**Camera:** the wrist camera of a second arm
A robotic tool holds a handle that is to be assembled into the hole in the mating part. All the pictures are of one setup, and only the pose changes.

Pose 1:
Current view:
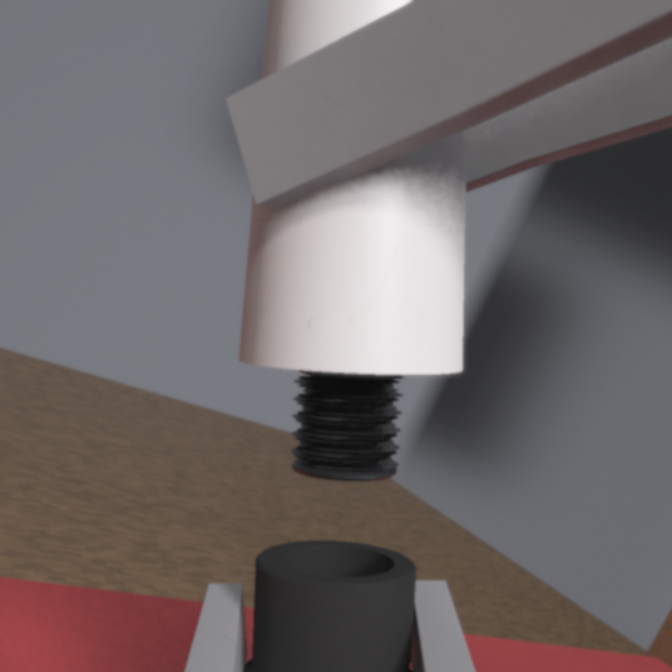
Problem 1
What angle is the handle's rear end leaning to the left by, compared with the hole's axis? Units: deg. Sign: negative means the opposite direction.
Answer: 0

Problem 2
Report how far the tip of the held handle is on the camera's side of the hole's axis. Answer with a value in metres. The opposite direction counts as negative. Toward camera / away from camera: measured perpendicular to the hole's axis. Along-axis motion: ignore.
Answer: 0.0001

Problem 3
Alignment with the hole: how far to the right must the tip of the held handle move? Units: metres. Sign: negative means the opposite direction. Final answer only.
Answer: -0.0005

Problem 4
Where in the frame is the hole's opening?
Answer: [335, 560]

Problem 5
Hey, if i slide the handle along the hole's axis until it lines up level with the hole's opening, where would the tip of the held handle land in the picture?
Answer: [339, 560]

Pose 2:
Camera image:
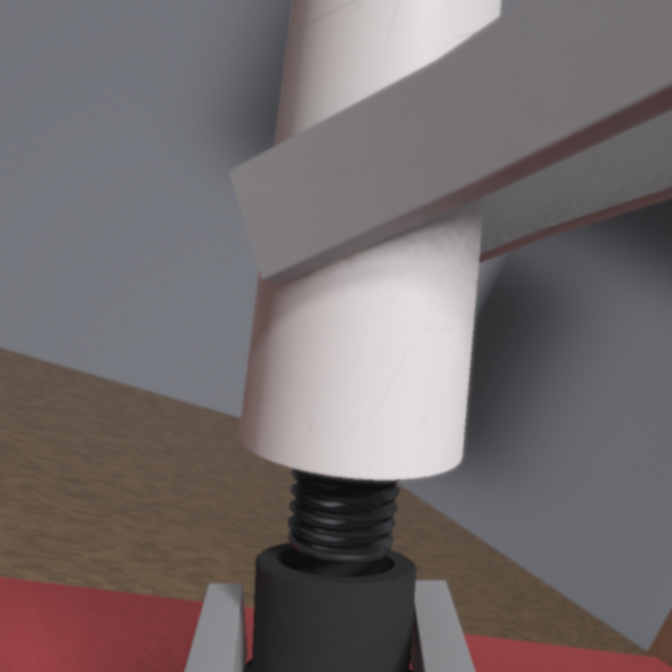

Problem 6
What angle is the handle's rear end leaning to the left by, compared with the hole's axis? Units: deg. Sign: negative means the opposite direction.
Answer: -3

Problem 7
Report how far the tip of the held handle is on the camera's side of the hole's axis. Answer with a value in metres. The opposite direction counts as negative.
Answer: -0.0001

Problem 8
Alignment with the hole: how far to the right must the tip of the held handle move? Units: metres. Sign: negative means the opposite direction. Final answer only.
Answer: -0.0004

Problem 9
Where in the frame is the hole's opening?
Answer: [335, 560]

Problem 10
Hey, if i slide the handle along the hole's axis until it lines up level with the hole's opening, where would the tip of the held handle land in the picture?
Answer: [338, 560]

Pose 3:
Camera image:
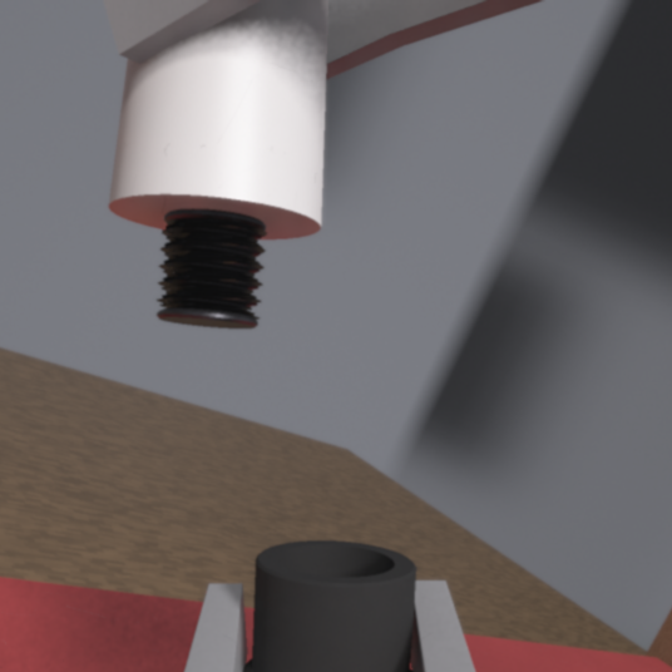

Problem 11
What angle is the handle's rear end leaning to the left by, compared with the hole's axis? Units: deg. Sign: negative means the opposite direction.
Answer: -3

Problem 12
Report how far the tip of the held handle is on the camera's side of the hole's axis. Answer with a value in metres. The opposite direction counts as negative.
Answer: -0.0087

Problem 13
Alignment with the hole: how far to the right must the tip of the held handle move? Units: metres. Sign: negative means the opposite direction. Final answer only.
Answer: 0.0206

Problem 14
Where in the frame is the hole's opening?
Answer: [335, 560]

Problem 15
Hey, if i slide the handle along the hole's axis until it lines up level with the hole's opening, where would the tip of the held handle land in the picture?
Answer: [201, 540]

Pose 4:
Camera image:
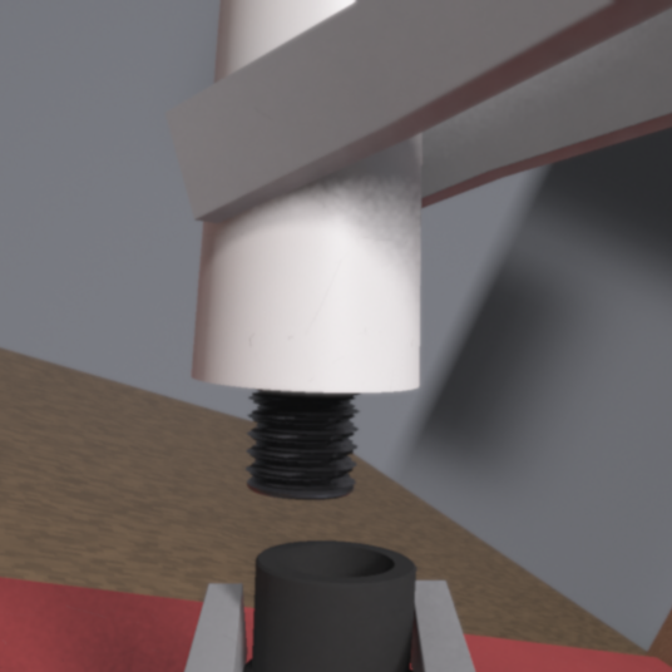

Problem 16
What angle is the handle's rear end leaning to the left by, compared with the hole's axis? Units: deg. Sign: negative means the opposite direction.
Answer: 0

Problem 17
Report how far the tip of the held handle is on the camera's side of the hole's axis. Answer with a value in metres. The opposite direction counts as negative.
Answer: 0.0033

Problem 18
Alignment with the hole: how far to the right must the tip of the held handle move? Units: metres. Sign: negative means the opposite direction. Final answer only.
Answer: 0.0057

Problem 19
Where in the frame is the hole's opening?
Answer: [335, 560]

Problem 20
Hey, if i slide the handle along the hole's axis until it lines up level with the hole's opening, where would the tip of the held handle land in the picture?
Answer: [296, 564]

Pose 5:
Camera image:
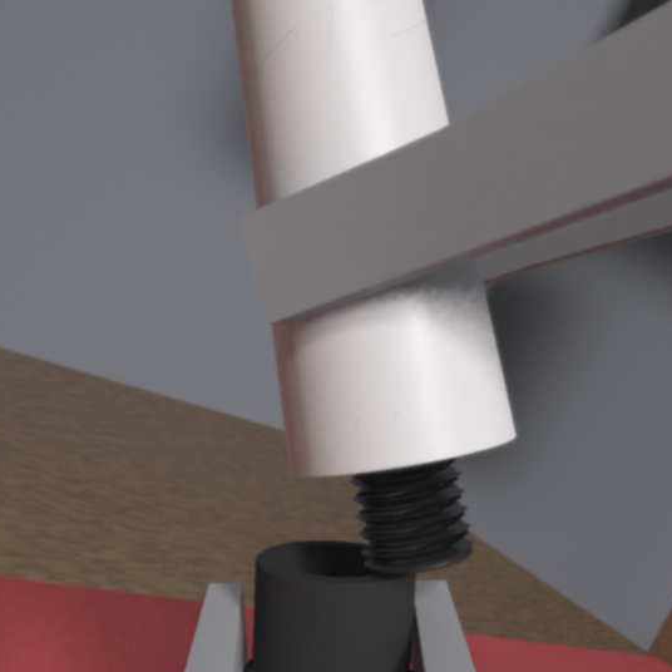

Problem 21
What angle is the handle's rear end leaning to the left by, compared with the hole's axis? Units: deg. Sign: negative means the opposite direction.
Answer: 13

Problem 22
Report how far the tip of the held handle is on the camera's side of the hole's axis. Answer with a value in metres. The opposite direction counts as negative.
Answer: 0.0041

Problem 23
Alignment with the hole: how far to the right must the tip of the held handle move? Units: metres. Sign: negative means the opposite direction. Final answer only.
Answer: -0.0120

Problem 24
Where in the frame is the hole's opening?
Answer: [335, 560]

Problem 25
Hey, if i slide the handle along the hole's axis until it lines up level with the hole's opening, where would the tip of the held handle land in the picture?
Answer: [418, 573]

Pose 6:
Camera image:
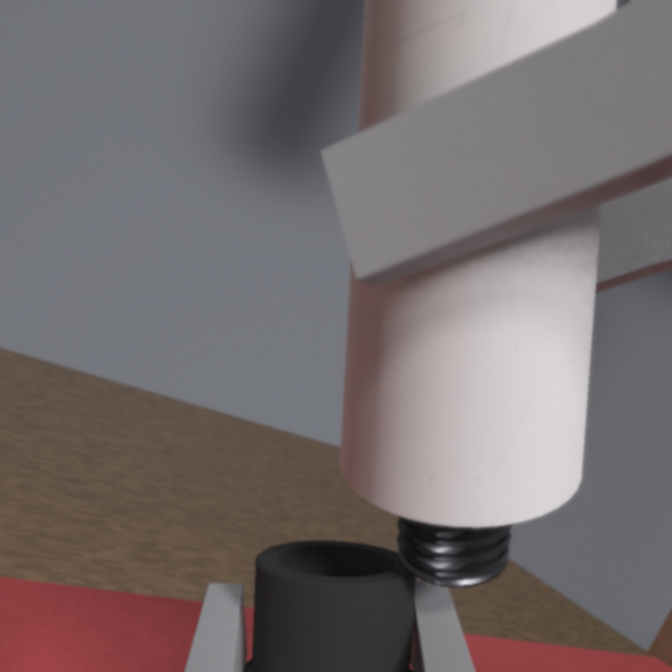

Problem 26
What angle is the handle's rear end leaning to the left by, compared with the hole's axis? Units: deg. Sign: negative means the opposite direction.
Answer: 2

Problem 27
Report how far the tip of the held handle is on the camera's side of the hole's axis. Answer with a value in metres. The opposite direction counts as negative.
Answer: 0.0033

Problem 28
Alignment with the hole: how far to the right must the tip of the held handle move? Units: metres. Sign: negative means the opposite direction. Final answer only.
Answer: -0.0167

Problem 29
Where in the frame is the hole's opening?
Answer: [335, 560]

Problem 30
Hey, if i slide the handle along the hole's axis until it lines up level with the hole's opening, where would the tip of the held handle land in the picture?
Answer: [450, 574]

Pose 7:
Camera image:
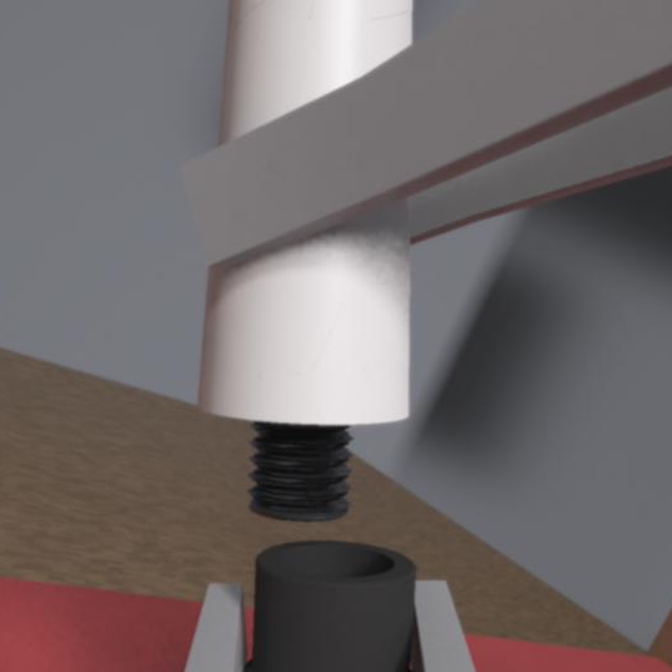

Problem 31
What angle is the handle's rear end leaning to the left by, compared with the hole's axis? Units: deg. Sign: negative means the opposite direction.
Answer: 0

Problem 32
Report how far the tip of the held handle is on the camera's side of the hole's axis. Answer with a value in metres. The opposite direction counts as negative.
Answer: -0.0061

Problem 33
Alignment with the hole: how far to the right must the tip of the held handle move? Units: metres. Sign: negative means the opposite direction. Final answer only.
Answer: 0.0060

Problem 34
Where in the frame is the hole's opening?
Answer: [335, 560]

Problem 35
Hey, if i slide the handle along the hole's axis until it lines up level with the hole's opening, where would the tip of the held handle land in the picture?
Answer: [296, 547]

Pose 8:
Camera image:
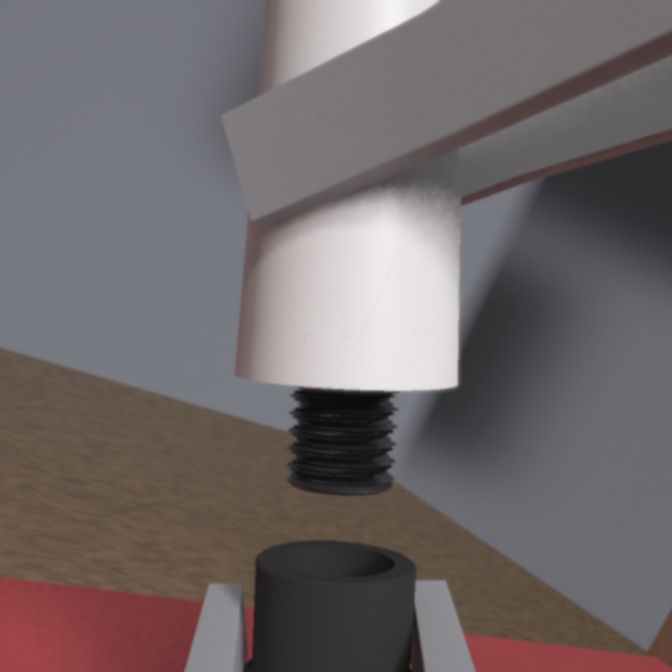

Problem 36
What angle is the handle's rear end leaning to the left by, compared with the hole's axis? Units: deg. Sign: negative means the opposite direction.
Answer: 0

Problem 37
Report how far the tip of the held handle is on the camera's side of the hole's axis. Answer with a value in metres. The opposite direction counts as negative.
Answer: 0.0000

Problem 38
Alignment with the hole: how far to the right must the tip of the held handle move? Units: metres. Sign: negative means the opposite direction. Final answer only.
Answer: 0.0000

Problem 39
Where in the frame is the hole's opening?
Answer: [335, 560]

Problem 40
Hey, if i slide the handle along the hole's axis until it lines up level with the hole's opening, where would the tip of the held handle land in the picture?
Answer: [335, 560]
